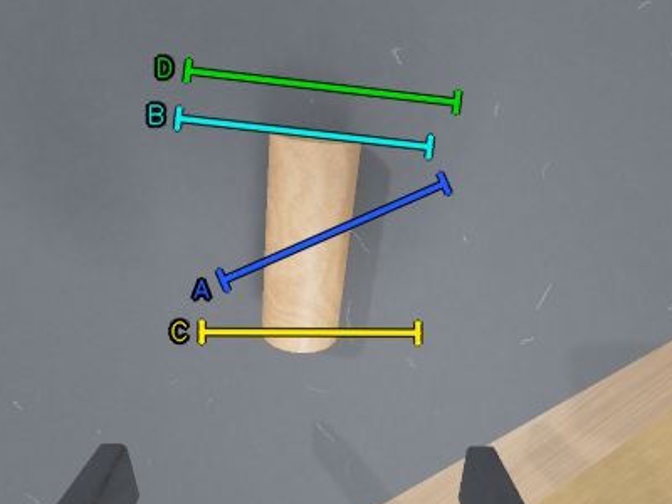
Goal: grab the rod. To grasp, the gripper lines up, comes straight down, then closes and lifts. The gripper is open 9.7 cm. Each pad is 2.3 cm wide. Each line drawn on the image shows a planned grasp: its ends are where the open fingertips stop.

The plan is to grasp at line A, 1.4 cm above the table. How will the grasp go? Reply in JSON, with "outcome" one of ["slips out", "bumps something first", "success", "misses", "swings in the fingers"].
{"outcome": "success"}
